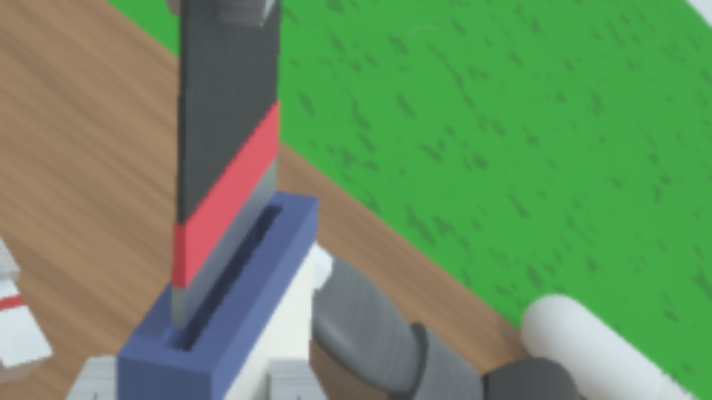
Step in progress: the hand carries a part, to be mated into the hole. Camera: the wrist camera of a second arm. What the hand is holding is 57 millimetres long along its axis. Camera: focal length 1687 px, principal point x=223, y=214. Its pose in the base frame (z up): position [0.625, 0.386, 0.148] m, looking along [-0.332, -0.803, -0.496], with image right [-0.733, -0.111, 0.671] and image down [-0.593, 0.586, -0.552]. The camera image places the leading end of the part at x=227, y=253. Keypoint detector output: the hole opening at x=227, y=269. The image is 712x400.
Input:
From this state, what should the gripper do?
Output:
It's lined up and straight, so slide it straight in.

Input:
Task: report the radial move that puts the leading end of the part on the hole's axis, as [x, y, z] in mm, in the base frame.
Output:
[0.0, 0.0, 0.0]

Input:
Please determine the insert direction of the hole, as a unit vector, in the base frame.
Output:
[-0.65, 0.18, -0.74]

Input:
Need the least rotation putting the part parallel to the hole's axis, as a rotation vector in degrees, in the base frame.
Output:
[0, 0, 0]

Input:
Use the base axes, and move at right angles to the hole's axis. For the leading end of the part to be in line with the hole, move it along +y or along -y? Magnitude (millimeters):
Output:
0.0 mm

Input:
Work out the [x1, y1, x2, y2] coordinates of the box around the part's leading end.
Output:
[171, 189, 275, 328]

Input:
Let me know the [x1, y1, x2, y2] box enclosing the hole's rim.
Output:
[161, 201, 282, 349]

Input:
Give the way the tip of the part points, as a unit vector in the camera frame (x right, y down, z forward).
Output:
[-0.03, 0.90, 0.44]

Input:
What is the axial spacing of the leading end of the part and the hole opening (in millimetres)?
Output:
1.7

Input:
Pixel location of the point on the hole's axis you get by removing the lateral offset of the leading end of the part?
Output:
x=227, y=253

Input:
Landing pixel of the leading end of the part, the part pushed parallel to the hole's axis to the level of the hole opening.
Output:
x=226, y=269

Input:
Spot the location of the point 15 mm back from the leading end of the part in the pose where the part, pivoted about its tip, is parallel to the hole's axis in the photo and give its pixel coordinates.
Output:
x=233, y=105
